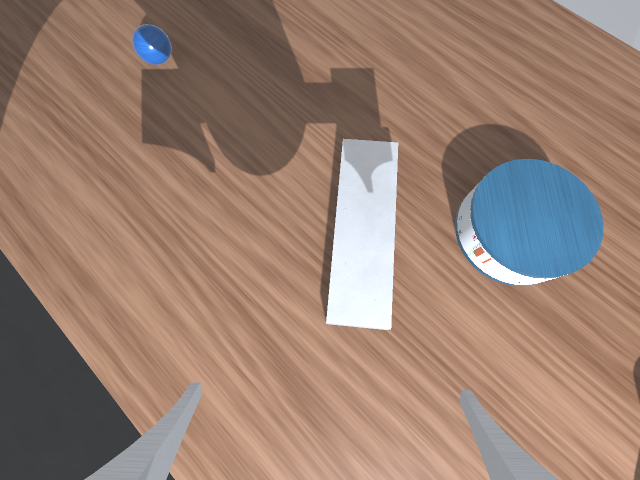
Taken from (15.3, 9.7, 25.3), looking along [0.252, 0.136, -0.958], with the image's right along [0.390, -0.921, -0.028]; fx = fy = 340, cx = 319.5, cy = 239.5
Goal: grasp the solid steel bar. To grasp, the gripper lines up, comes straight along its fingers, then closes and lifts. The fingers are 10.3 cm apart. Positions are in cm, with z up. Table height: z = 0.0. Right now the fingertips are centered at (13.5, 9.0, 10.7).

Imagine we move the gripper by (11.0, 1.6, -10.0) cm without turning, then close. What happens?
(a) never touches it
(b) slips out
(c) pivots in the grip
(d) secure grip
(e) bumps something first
d

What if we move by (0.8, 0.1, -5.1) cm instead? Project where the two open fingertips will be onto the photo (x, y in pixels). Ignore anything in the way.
(240, 360) and (428, 365)

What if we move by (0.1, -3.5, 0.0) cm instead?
(281, 424) and (551, 432)

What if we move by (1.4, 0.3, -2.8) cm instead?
(230, 349) and (441, 354)

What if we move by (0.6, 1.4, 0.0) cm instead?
(178, 360) and (430, 366)

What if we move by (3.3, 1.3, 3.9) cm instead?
(171, 286) and (495, 292)

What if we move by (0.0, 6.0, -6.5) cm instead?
(153, 331) and (322, 335)

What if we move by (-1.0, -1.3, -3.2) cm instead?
(239, 412) and (456, 419)
